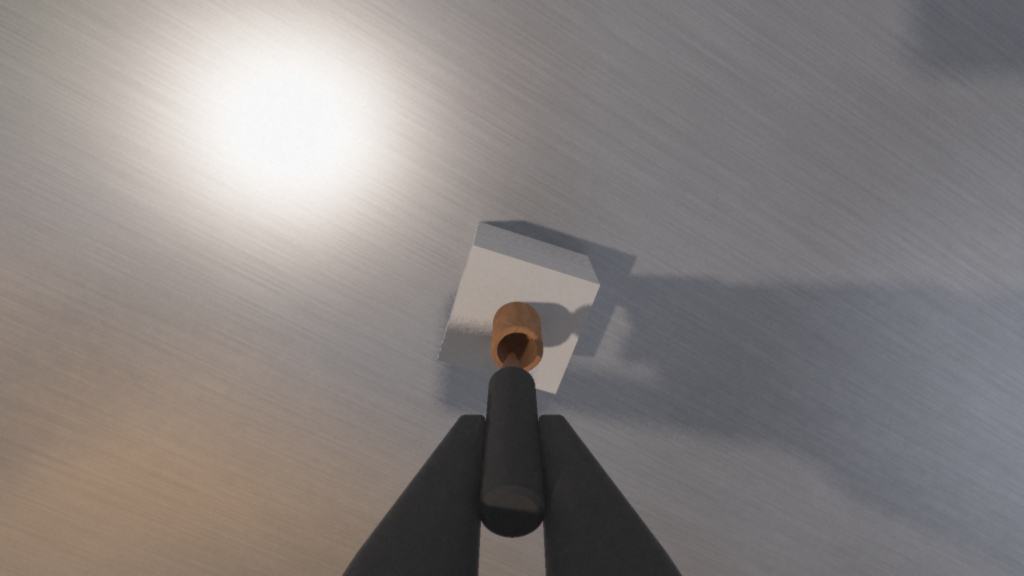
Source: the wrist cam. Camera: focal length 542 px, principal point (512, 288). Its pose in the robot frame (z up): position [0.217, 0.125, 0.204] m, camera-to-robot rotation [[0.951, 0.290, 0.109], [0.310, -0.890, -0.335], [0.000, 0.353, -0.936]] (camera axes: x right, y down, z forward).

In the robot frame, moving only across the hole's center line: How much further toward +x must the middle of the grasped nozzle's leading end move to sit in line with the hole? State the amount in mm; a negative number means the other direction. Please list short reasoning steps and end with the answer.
Move to the right ≈ 1.5 mm, along [0.95, 0.32, 0.00]
Move away from the viewer ≈ 1.7 mm, along [0.32, -0.95, 0.00]
x: 1.5 × 0.95 + 1.7 × 0.32 = 2.0 mm
Final answer: 2.0

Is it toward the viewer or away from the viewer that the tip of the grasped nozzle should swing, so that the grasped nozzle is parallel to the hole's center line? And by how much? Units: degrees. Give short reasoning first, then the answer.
If it were straight, the grasped nozzle would be seen about 28° from end-on
It's seen about 28° from end-on
Its back end leans 28 - 28 = 0°
Final answer: 0 degrees

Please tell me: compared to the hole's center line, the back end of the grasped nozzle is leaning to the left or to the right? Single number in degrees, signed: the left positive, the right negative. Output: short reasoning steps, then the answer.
Tip at (511, 355)
50 mm back along its center line: (511, 481)
If it were straight, that would be at (511, 481)
The difference has a component of 0.0 px to the left
At about 5.35 px/mm, that's 0.0 / 5.35 = 0.0 mm
Its back end leans asin(0.0 / 50) = 0° that way
Final answer: 0

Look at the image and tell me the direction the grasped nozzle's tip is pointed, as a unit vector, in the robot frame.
[0.00, 0.00, -1.00]

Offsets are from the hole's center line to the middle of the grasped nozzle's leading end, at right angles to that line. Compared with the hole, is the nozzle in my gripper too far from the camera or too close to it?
It's too close to the camera.

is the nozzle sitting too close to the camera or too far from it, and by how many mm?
too close to the camera, 1.7 mm

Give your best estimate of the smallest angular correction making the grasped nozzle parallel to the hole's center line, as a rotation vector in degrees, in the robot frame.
[0, 0, 0]

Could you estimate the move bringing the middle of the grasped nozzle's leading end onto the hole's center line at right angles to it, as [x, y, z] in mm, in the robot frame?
[1.9, -1.1, 0.0]

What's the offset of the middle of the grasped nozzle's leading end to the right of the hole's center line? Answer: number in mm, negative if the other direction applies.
-1.5

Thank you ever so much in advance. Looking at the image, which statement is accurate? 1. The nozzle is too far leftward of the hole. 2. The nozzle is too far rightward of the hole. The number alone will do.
1
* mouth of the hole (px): (517, 350)
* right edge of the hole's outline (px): (537, 350)
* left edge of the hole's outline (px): (496, 351)
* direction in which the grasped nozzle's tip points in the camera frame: [0.00, -0.35, 0.94]
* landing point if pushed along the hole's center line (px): (511, 345)
